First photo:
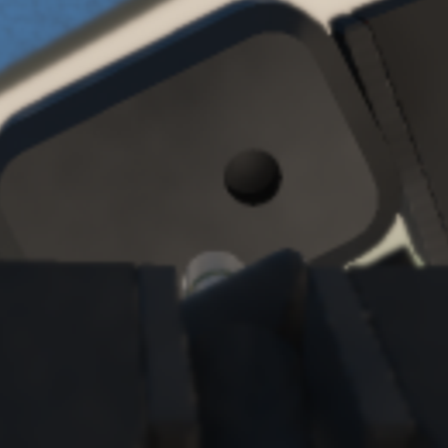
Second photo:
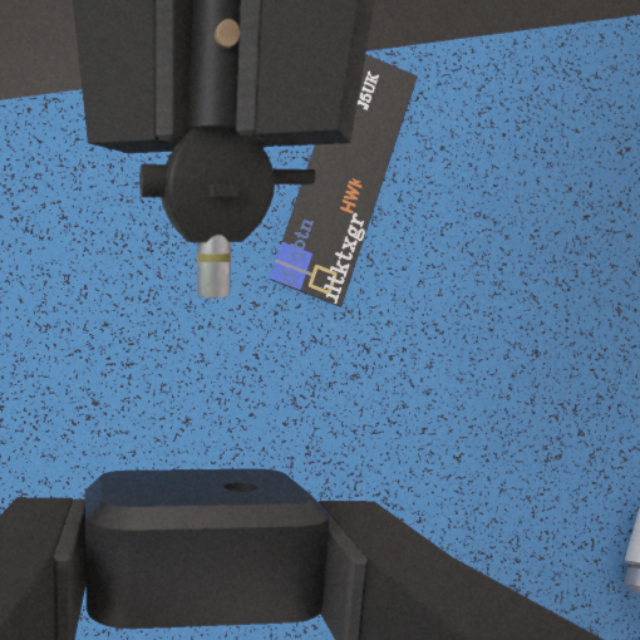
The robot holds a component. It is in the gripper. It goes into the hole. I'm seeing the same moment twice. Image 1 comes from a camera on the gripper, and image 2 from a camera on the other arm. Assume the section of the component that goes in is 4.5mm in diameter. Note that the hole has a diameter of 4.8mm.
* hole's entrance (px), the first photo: (253, 177)
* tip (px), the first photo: (215, 280)
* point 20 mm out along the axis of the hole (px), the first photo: (270, 219)
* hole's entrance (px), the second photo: (240, 487)
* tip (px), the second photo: (212, 296)
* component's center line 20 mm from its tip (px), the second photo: (217, 129)
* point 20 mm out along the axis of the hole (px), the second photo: (247, 347)
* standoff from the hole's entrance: 26.7 mm
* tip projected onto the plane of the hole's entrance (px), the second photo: (206, 489)
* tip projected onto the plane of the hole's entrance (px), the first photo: (202, 214)
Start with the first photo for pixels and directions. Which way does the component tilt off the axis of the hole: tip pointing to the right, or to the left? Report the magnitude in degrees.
1 deg left
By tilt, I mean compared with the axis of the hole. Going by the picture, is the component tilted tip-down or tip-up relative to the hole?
tip-up
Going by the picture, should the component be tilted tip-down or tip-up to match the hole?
tip-down
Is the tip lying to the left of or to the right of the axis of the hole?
left
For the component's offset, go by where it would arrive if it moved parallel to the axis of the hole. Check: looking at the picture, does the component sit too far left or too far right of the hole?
Too far left
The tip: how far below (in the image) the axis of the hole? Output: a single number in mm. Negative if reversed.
3.1
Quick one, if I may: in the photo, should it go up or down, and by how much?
Up, 3.1 mm
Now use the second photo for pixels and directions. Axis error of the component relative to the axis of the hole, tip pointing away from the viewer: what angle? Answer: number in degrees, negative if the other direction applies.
6
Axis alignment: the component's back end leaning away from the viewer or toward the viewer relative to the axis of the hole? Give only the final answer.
toward
